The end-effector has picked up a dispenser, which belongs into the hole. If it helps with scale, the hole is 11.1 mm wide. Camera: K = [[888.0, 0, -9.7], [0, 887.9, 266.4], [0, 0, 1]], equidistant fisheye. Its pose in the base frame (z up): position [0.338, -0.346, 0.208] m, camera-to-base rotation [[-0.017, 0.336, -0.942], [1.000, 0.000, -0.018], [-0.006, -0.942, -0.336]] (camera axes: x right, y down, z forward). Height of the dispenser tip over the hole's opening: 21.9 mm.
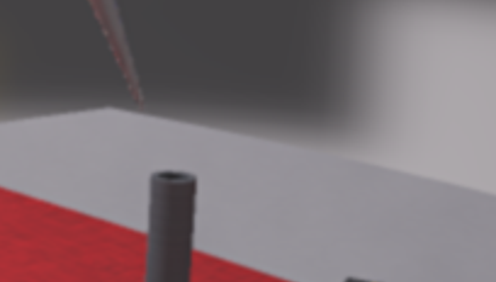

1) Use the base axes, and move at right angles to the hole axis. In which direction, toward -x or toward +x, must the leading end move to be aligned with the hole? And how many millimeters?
Unclear from this view: somewhere between 8 mm -x and 4 mm +x. I'd look again from closer, or from another side.
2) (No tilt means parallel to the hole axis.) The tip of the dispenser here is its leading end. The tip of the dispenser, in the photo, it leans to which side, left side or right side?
right
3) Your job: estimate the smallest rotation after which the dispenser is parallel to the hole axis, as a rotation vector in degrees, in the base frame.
[-22, -5, 0]
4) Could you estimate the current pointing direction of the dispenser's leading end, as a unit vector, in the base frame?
[-0.09, 0.37, -0.93]
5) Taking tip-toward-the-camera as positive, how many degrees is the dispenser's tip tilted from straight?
-9 degrees
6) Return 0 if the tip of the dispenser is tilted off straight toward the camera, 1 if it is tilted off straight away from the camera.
1
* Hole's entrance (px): x=173, y=176
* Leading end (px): x=142, y=110
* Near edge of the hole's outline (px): x=173, y=180
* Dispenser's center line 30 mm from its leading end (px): x=112, y=25
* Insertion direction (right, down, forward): [0.01, 0.94, 0.34]
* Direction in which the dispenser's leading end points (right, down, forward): [0.38, 0.84, 0.38]
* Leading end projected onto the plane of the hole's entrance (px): x=140, y=175
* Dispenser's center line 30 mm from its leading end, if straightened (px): x=145, y=18
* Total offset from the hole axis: 11 mm
